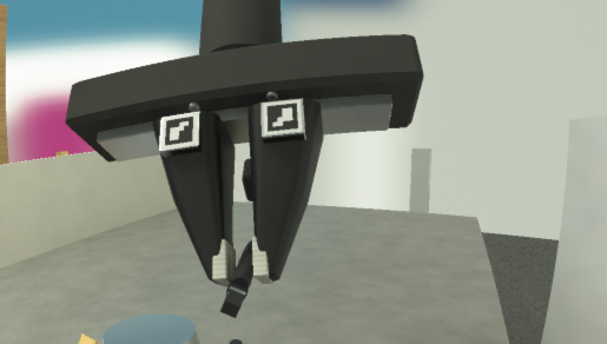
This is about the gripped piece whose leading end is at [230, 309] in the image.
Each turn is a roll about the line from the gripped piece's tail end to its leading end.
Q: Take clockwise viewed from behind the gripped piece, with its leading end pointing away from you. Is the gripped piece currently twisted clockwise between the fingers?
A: no
